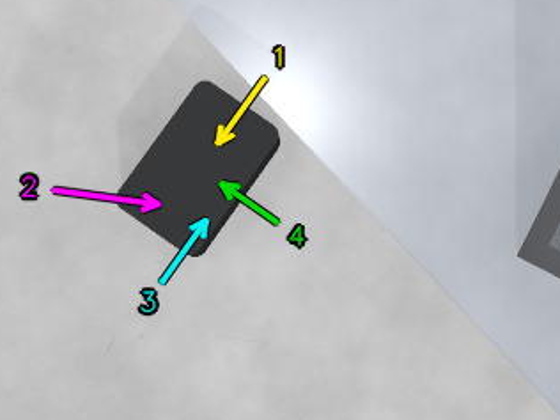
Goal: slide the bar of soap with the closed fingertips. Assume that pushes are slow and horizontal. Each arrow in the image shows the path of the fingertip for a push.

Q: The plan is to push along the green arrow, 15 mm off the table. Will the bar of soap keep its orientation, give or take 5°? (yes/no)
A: yes
